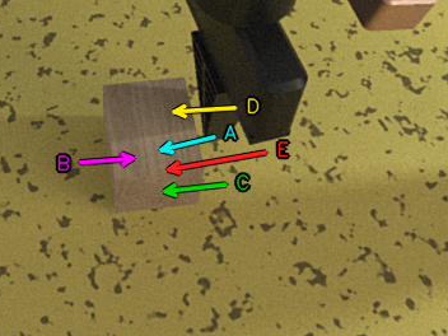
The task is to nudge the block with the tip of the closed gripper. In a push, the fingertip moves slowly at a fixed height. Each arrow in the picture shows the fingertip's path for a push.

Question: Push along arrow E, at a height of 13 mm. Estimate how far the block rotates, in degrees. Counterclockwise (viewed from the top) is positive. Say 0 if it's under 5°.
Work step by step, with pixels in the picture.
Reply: The push goes from [265, 152] to [168, 169].
In the picture, it goes mostly left.
The center of mass is at [150, 144]. Projected to the push's height, it's at [149, 152].
The push's line passes below the center of mass.
Pushing left, below the center of mass, turns it clockwise.
Answer: -13
